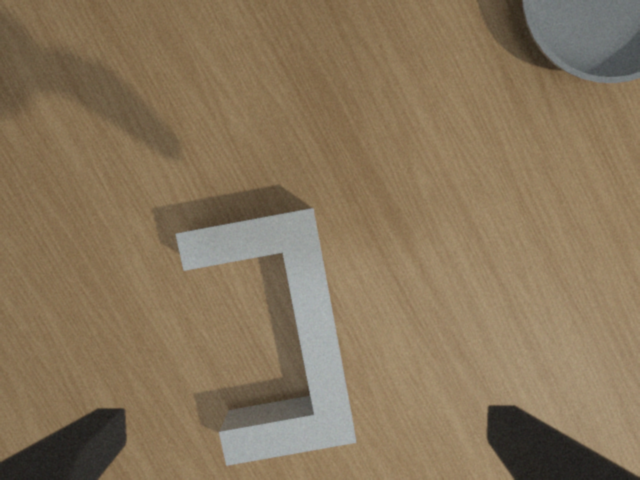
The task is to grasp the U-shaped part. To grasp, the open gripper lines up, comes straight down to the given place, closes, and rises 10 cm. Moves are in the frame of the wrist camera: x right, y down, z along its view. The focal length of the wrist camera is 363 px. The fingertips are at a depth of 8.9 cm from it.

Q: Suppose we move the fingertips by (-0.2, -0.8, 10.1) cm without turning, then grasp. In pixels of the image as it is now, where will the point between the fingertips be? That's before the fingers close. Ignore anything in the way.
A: (309, 310)

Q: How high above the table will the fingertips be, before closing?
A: 2.8 cm

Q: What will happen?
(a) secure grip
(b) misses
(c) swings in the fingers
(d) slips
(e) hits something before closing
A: b
